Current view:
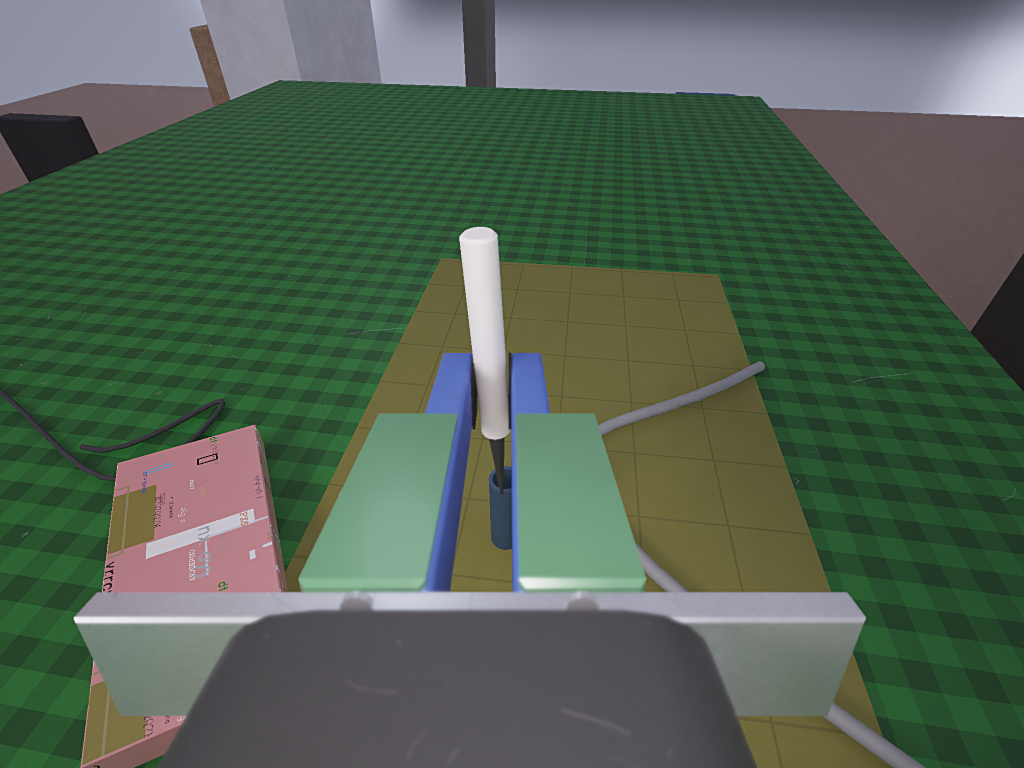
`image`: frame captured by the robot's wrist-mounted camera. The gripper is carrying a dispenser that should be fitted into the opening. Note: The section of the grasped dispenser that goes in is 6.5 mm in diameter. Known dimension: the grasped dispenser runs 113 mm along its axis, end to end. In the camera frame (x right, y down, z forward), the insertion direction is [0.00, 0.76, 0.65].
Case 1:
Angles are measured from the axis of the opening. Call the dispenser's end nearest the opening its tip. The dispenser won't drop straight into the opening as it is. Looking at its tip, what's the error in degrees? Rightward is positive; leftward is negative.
+2.8°
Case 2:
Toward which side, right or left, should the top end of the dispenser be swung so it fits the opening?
right
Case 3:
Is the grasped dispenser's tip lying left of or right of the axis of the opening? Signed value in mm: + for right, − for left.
-1.6
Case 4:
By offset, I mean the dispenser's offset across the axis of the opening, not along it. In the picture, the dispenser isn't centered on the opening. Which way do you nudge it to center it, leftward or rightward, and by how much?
Rightward, 1.6 mm
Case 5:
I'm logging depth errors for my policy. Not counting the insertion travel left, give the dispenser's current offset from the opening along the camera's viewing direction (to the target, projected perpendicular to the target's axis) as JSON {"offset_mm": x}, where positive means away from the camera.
{"offset_mm": -8.0}
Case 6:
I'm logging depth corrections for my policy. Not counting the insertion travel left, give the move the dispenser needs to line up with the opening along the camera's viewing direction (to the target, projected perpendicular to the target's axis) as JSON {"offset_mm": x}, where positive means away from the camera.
{"offset_mm": 8.0}
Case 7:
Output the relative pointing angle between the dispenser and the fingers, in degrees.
75.5 degrees
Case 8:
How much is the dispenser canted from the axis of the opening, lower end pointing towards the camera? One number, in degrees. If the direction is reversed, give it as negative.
1.0
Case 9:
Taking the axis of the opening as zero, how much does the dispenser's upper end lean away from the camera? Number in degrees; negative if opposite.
1.0
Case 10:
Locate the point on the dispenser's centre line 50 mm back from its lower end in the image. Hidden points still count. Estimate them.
(493, 402)
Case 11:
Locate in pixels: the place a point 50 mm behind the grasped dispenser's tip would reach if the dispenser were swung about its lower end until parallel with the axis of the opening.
(500, 404)
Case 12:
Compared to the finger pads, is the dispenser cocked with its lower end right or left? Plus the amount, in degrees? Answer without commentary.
right, 2.9 degrees
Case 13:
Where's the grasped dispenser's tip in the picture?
(501, 493)
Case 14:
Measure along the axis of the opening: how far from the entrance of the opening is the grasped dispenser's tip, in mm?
0.2 mm
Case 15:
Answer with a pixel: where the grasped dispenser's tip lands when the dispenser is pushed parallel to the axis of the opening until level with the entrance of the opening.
(501, 493)
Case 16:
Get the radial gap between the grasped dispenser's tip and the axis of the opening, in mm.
8.2 mm
